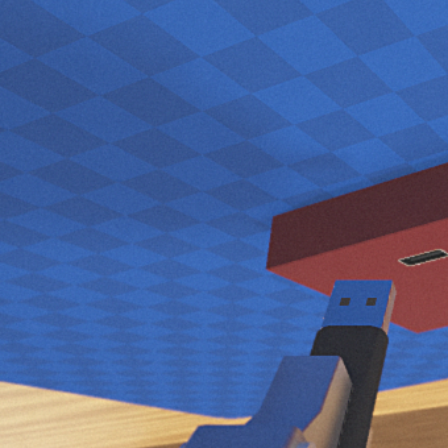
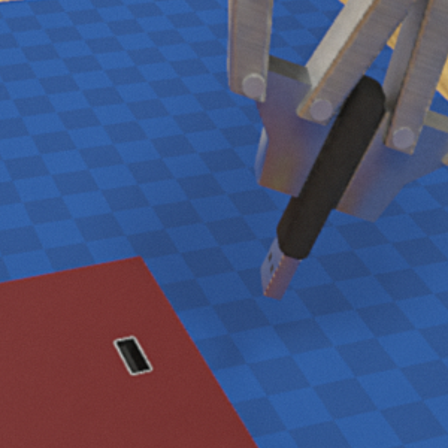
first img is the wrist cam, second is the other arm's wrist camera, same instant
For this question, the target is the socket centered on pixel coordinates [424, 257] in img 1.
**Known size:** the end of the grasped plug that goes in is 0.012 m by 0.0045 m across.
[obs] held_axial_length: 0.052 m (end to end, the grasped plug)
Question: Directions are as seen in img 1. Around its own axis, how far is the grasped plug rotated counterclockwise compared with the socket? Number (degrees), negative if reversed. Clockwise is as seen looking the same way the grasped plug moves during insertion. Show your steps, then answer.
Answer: Across its leading end, its midline runs from (337, 285) to (394, 285)
Matched to the socket, that would run from (342, 292) to (390, 278)
So it's rolled about 23° clockwise
So: -23
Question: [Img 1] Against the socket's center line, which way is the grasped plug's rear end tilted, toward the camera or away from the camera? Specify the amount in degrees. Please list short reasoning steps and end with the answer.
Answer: If it were straight, the grasped plug would be seen about 69° from end-on
It's seen about 55° from end-on
Its rear end leans 69 - 55 = 14° toward the camera, so its leading end points away from the camera
So: Toward, 14 degrees
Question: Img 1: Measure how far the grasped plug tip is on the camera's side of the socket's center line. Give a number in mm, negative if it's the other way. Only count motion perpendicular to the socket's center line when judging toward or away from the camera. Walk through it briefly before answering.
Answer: Img 1: leading end at (366, 285), socket at (424, 257)
Img 2: leading end at (270, 285), socket at (132, 355)
Let g be the gap along the axis, d the offset away from img 1's camera, and s the offset to the right in img 1
s ≈ -13.0 mm
In img 1 it looks 5.6 mm out along the axis: 0.92 g + 0.39 d + 0.02 s = 5.6
In img 2 it looks 31.6 mm across the axis (right is positive): -0.98 d - 0.21 s = 31.6
Solving: g = 18.9 mm, d = -29.5 mm
So: 29.5
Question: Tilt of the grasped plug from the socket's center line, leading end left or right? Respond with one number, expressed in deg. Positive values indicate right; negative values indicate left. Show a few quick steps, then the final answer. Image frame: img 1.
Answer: Leading end at (366, 285)
10 mm back along its center line: (355, 326)
If it were straight, that would be at (363, 332)
The difference has a component of 7.8 px left
At about 5.19 px/mm, that's 7.8 / 5.19 = 1.5 mm
Its rear end leans asin(1.5 / 10) = 9° that way, so its leading end points right
So: 9
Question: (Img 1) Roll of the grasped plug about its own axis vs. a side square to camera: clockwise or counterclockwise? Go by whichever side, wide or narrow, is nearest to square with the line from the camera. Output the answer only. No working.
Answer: Counterclockwise
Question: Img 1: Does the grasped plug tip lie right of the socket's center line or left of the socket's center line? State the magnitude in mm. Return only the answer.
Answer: Left, 13.0 mm
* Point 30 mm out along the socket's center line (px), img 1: (423, 371)
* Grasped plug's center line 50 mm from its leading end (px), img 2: (364, 96)
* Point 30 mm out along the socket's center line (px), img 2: (138, 256)
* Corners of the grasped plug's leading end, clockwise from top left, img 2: (259, 268), (277, 274), (281, 301), (263, 296)
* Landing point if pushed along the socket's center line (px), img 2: (260, 345)
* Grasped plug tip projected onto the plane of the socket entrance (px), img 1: (370, 205)
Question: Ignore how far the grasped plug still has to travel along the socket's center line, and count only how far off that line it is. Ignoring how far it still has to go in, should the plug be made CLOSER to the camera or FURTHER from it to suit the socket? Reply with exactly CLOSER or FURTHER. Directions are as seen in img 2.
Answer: CLOSER
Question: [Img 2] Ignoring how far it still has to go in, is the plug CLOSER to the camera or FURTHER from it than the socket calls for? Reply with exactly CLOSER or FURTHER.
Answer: FURTHER
